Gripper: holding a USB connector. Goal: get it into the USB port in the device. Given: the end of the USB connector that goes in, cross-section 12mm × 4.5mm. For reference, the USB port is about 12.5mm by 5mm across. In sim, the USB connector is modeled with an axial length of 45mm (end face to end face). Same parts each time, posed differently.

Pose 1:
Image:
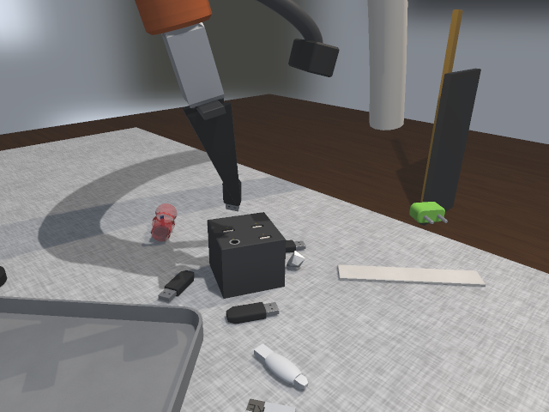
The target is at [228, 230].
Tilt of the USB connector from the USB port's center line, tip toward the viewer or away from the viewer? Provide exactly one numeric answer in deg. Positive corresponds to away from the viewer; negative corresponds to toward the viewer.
+32

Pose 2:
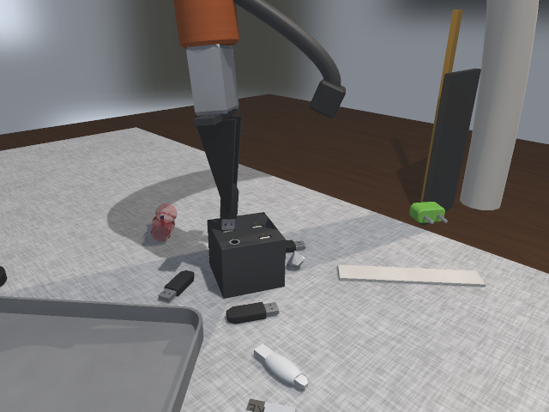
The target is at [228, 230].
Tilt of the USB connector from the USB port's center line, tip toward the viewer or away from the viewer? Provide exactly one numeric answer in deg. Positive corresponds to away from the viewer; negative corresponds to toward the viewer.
-3

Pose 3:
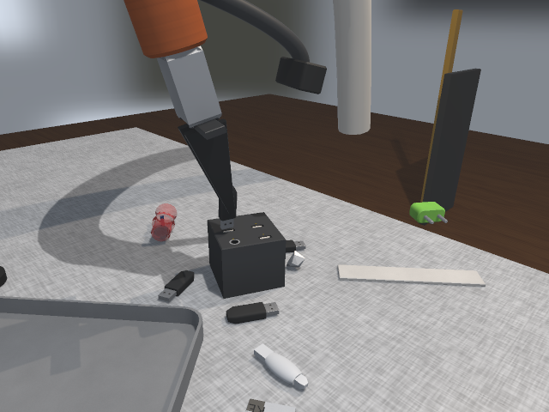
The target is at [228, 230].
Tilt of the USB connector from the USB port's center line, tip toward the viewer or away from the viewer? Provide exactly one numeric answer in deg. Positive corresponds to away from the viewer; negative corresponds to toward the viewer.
+11

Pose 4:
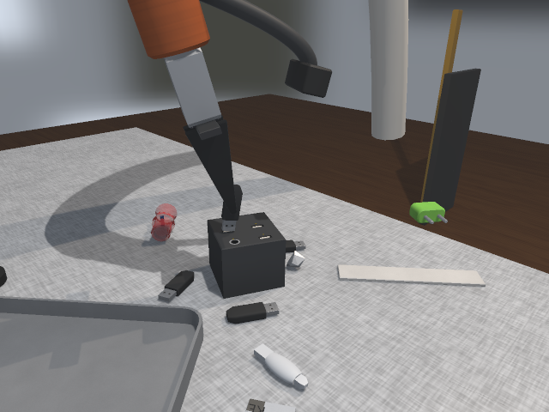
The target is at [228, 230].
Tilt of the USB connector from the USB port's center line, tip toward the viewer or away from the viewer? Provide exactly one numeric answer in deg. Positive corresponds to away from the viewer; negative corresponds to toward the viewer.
0

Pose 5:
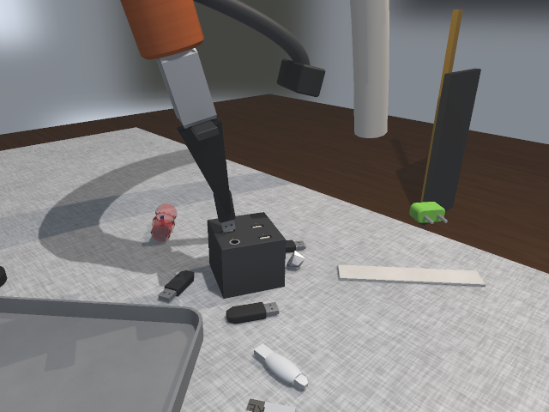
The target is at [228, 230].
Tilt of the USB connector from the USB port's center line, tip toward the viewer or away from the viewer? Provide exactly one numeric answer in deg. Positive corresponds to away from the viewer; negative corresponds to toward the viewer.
+4

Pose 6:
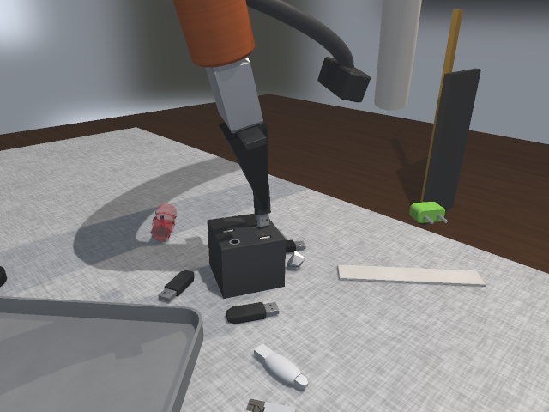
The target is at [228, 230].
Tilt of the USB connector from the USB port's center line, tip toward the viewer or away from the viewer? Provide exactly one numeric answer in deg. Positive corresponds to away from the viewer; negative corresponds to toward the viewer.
-16

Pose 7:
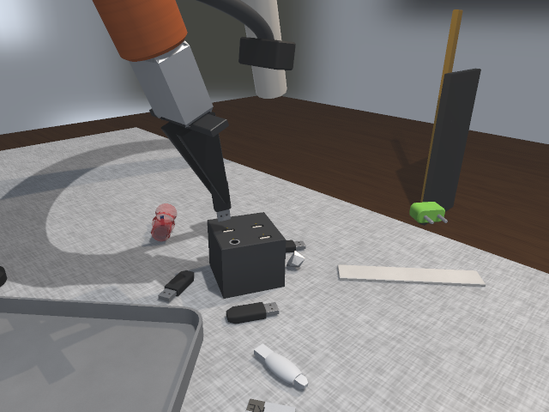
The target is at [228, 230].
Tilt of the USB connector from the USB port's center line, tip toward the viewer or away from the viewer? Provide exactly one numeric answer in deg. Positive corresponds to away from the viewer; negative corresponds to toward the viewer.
+5

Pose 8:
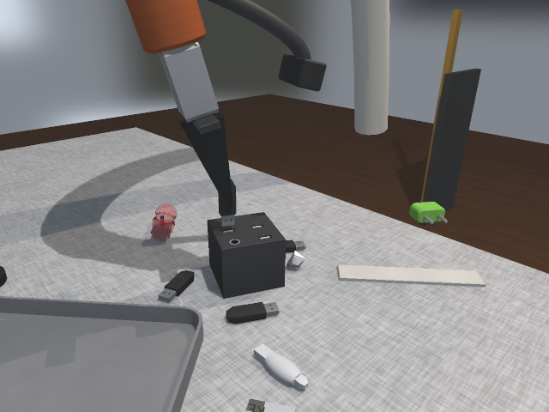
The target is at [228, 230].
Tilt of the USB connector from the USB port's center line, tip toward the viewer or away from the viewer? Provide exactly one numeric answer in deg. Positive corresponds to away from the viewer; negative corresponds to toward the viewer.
0
